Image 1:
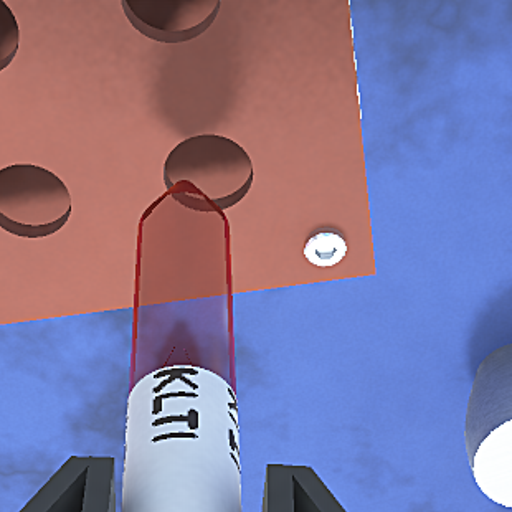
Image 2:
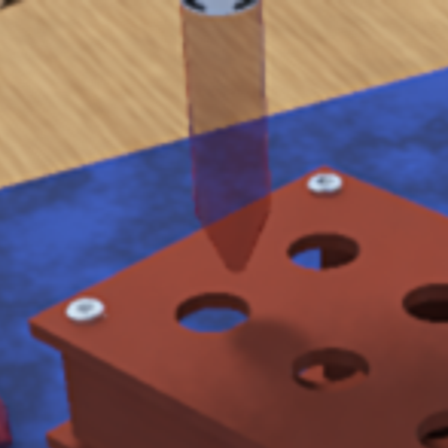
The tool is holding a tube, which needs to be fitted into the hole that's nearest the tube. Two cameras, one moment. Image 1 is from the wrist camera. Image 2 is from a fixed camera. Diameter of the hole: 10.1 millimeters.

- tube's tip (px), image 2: [236, 267]
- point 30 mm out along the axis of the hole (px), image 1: [201, 352]

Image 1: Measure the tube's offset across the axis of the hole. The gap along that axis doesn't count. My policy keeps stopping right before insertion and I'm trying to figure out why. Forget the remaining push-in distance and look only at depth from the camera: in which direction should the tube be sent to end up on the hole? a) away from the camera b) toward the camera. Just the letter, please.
a

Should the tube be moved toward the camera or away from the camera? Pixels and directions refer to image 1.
away from the camera

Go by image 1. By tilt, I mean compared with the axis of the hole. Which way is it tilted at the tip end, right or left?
left

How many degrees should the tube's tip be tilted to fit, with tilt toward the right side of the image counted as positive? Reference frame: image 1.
2°

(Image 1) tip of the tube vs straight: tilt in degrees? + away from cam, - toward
+4°

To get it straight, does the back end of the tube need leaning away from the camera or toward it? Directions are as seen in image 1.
Away from the camera
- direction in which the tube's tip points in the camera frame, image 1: [0.03, -0.70, 0.72]
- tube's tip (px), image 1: [184, 189]
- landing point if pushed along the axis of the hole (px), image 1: [186, 154]
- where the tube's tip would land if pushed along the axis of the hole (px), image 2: [239, 313]
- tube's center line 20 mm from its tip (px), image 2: [227, 125]
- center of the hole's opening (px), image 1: [208, 174]
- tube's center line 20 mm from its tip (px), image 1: [183, 299]
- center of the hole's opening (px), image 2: [212, 312]
